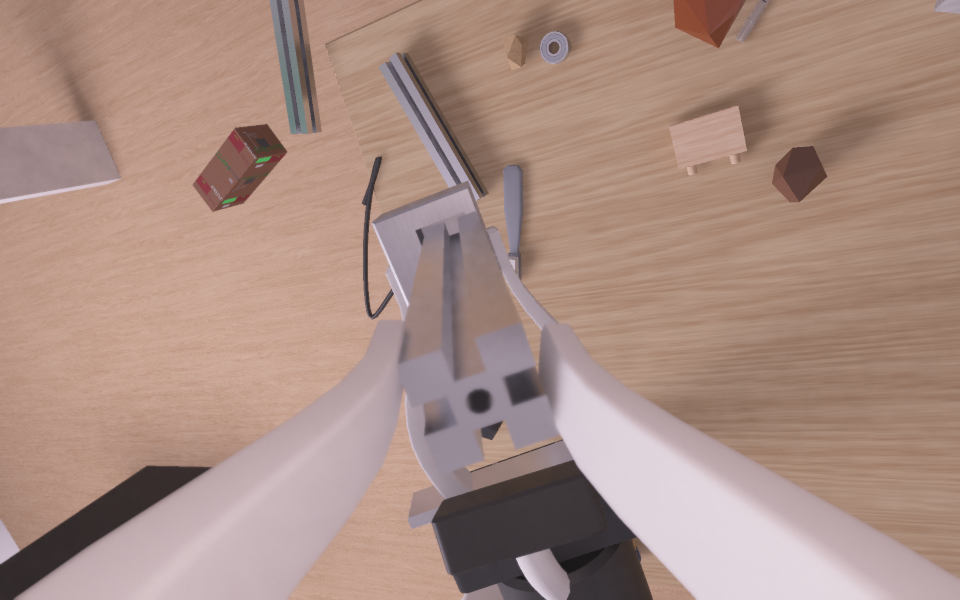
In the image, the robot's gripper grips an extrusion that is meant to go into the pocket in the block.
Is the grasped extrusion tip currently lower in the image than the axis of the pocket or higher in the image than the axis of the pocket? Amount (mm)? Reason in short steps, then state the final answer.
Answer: Leading end at [459, 244], pocket at [449, 245]
Gap along the axis ≈ 8.6 mm
Pushed straight in, it lands at [459, 240]
Its miss has a component of 4.8 px toward the top of the picture
Scale that way ≈ 2.46 px/mm
Offset = 4.8 / 2.46 = 2.0 mm
Final answer: Higher, 2.0 mm

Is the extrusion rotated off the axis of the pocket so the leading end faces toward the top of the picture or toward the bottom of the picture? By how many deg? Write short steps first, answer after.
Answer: Leading end at [459, 244]
50 mm back along its center line: [463, 274]
If it were straight, that would be at [458, 272]
The difference has a component of 1.7 px toward the bottom of the picture
At about 3.26 px/mm, that's 1.7 / 3.26 = 0.5 mm
Its tail end leans asin(0.5 / 50) = 1° that way, so its leading end points toward the top of the picture
Final answer: Up, 1°

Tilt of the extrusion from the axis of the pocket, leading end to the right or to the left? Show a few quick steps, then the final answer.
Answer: Leading end at [459, 244]
50 mm back along its center line: [463, 274]
If it were straight, that would be at [458, 272]
The difference has a component of 4.8 px to the right
At about 3.34 px/mm, that's 4.8 / 3.34 = 1.4 mm
Its tail end leans asin(1.4 / 50) = 2° that way, so its leading end points to the left
Final answer: Left

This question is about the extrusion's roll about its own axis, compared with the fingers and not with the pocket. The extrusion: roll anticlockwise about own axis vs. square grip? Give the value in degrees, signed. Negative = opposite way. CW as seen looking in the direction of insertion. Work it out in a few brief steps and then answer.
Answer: Across its leading end, its midline runs from [435, 252] to [483, 235]
Square in the fingers, that would run from [433, 243] to [485, 244]
So it's rolled about 21° anticlockwise
Final answer: +21
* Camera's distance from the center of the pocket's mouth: 22.2 cm
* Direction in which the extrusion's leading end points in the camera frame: [-0.06, -0.28, 0.96]
